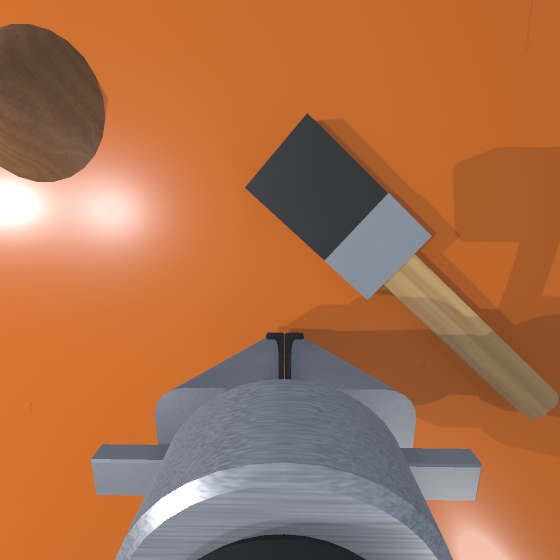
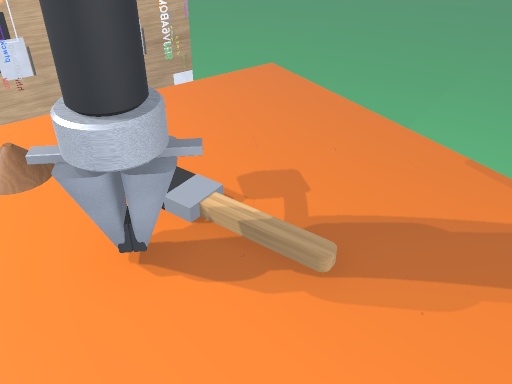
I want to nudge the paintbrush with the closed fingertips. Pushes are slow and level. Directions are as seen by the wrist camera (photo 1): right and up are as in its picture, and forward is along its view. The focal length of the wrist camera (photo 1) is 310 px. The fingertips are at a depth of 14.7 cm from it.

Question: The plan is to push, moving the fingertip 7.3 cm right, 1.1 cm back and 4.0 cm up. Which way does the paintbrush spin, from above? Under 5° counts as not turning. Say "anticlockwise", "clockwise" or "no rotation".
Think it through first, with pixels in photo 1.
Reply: The push goes from [284, 352] to [449, 267].
In photo 1, it goes mostly right.
The center of mass is at [397, 269].
The push's line passes below the center of mass.
Pushing right, below the center of mass, turns it counterclockwise.
Answer: anticlockwise
